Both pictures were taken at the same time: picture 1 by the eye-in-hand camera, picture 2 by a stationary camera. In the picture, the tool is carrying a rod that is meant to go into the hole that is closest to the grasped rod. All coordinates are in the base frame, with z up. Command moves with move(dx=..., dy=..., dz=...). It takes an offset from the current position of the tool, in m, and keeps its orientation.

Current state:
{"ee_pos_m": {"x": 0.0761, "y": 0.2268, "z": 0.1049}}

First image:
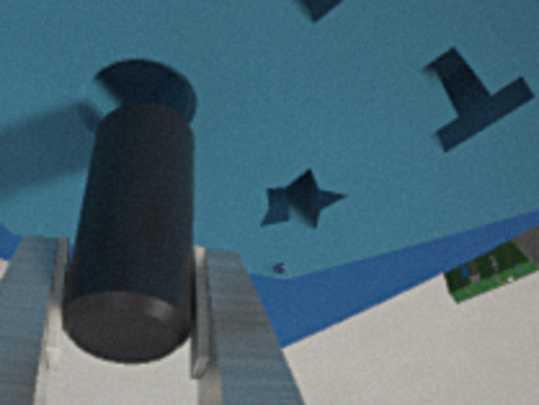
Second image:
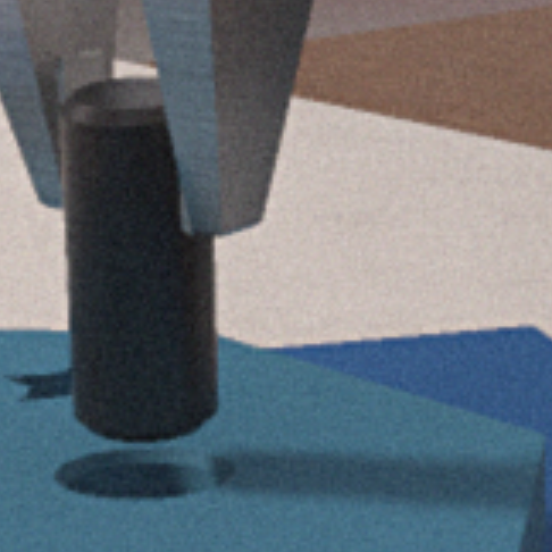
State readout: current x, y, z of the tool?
{"x": 0.0761, "y": 0.2268, "z": 0.1049}
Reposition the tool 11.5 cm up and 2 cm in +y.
move(dx=0.0000, dy=0.0200, dz=0.1150)
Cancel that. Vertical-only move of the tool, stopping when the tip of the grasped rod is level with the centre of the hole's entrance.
move(dx=0.0000, dy=0.0000, dz=-0.0073)
